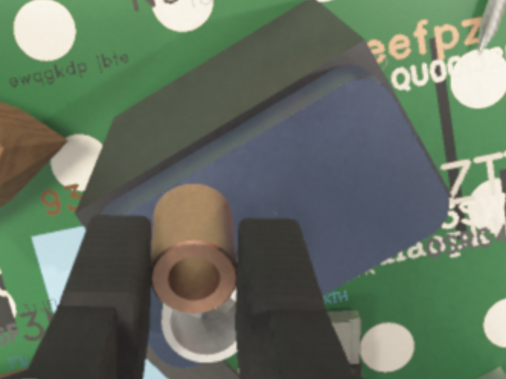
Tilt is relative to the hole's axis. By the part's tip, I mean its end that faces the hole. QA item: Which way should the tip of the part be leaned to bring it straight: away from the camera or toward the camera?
The tip should be leaned 11° away from the camera.

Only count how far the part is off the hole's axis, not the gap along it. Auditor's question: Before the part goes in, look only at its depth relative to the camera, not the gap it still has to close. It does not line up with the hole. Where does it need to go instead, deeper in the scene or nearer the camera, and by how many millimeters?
Deeper in the scene, 21.4 mm

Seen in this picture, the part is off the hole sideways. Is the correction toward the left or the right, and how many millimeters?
Toward the right, 2.2 mm

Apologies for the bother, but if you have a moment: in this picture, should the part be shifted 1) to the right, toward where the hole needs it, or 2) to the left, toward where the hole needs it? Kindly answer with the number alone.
1

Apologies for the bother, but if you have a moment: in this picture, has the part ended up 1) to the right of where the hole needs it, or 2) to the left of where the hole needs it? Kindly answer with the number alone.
2
